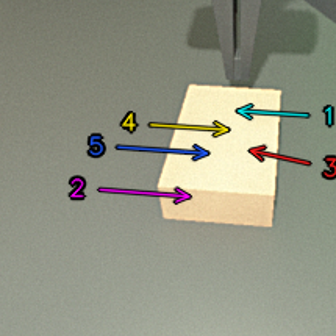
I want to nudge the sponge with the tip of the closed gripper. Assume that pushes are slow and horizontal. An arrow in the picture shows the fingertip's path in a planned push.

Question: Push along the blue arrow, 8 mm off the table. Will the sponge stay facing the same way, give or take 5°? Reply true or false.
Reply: true
